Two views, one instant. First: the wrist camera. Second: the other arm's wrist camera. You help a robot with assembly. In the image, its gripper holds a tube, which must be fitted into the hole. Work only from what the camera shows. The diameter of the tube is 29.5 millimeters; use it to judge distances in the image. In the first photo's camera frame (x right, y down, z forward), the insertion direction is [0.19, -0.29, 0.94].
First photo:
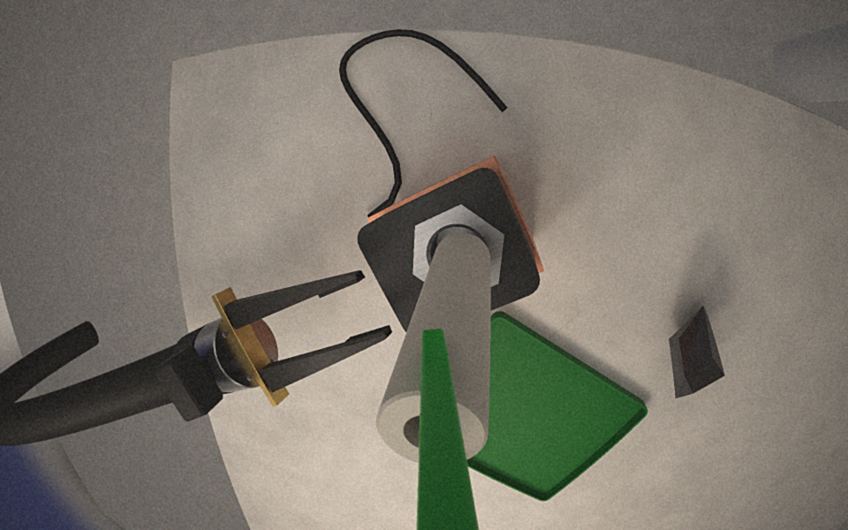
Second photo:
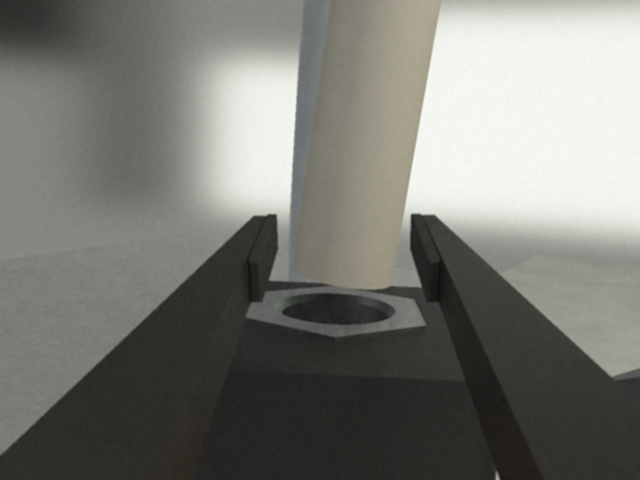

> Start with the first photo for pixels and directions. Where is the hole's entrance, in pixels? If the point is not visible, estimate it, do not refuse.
[457, 254]

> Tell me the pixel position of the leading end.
[462, 259]

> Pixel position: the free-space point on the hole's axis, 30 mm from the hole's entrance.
[450, 271]

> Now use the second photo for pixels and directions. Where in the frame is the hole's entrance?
[335, 307]

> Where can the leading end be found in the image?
[341, 274]

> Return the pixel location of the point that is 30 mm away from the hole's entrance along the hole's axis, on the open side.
[339, 203]

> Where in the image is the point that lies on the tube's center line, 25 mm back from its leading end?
[355, 190]

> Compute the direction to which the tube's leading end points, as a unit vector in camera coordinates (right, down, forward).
[-0.15, 0.97, 0.17]

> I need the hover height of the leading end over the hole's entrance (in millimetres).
8.9

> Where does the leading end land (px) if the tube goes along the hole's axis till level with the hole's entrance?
[339, 304]

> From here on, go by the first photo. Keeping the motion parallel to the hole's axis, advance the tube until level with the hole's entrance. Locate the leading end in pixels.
[463, 254]

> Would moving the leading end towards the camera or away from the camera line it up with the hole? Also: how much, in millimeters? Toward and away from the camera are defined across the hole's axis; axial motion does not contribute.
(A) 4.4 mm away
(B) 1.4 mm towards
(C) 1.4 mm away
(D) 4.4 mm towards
C

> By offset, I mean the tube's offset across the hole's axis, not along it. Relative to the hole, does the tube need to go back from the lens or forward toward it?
Back from the lens, 1.4 mm.

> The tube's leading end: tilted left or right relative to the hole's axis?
left

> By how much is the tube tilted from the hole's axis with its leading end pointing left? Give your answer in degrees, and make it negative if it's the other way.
+4

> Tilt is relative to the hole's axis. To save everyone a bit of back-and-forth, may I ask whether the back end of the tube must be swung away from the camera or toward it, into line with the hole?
Toward

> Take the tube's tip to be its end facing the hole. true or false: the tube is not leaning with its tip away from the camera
true

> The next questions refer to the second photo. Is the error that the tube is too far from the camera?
Yes

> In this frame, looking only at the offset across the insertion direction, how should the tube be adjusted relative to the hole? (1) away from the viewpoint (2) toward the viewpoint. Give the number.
2
